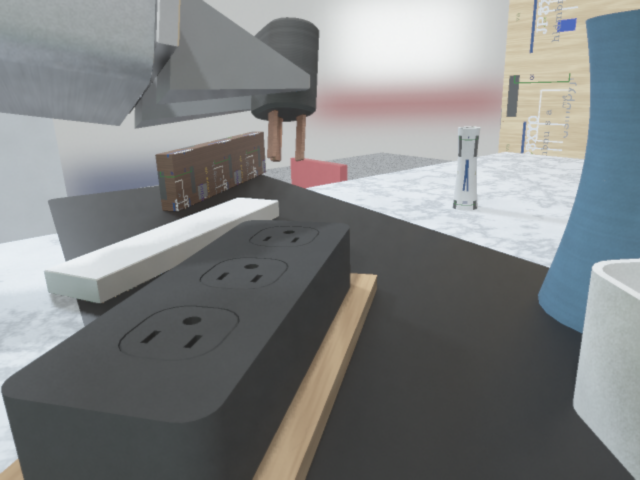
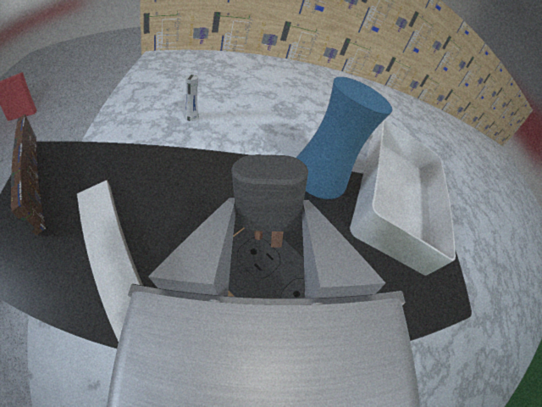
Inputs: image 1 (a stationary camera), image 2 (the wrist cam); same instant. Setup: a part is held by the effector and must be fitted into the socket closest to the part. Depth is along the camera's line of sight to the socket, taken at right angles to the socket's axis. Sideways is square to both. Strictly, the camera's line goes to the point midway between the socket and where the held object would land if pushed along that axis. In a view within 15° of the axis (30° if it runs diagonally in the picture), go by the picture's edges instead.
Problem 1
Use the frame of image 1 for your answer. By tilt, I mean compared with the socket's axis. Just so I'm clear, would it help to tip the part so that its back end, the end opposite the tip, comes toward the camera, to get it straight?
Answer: Yes
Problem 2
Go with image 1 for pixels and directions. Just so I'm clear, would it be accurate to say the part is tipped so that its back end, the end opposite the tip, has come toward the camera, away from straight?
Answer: No
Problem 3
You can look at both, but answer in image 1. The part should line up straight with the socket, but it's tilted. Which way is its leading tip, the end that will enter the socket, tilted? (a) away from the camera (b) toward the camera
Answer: b
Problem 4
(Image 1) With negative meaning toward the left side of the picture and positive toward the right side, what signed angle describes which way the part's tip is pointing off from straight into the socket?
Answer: -5°
